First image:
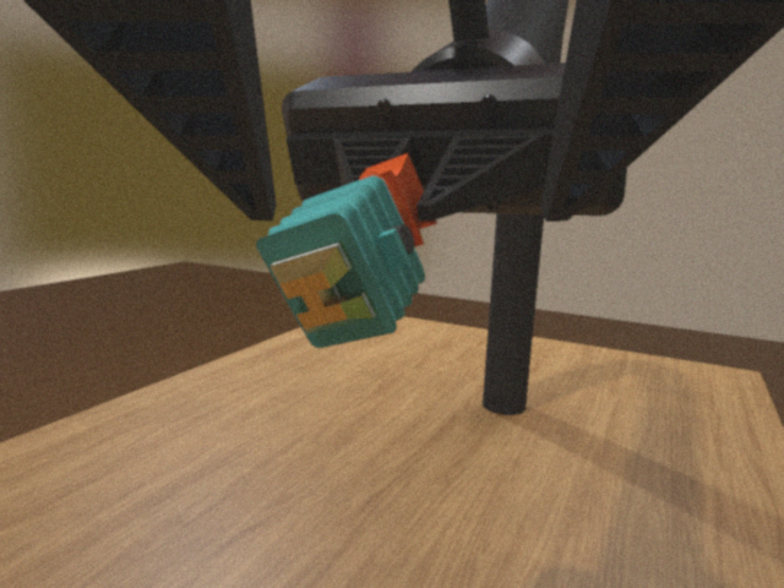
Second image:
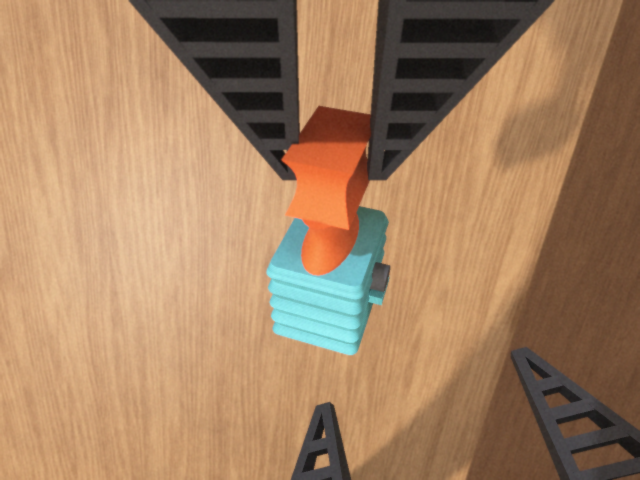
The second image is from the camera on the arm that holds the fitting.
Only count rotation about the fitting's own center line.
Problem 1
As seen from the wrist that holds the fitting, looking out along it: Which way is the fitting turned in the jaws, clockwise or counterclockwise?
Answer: clockwise
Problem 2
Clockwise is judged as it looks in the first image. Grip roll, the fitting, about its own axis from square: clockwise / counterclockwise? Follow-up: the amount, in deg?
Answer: 19 degrees counterclockwise
